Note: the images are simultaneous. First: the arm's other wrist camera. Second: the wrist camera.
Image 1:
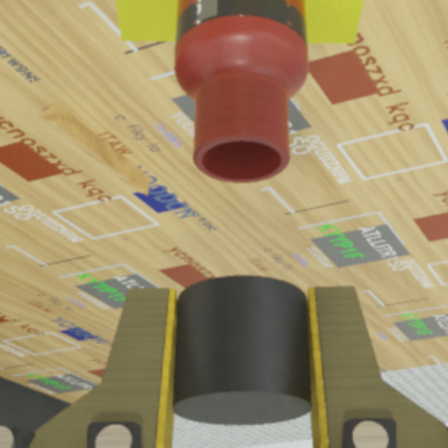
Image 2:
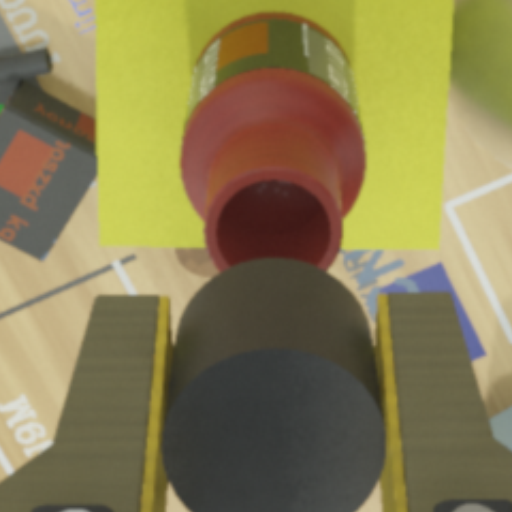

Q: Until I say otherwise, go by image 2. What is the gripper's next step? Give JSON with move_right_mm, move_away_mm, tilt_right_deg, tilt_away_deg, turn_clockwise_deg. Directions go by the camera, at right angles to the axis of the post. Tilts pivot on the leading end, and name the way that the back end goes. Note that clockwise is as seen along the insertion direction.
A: {"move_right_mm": 0.0, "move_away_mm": 0.0, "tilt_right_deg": 0, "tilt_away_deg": 0, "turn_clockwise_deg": 0}
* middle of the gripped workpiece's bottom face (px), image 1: (242, 298)
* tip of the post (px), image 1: (241, 161)
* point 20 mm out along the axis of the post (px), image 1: (242, 267)
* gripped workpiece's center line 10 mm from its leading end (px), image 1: (242, 362)
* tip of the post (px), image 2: (273, 232)
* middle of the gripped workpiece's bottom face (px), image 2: (273, 346)
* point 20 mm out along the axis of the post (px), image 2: (273, 319)
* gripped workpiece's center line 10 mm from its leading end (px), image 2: (274, 403)
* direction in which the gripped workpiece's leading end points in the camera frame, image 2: [-0.02, -0.24, 0.97]
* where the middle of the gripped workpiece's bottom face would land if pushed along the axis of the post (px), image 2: (273, 232)
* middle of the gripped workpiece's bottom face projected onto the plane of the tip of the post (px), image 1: (241, 161)
